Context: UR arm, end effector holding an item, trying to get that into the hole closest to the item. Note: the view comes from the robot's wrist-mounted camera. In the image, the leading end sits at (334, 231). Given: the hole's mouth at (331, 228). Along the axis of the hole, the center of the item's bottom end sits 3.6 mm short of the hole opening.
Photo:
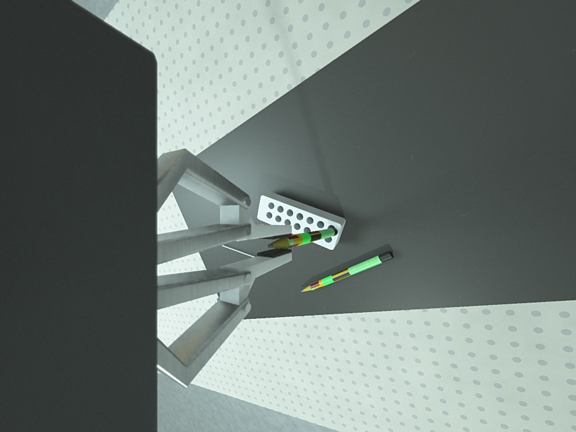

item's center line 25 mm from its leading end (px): (327, 233)
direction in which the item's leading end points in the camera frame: [0.50, 0.00, 0.87]
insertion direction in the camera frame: [0.45, -0.25, 0.86]
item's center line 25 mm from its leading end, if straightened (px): (328, 238)
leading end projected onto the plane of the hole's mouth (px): (334, 230)

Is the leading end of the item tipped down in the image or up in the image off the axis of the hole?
down

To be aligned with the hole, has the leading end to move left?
yes

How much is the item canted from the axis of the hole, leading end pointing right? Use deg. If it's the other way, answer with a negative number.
4.1

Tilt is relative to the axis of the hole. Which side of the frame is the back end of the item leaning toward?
Left
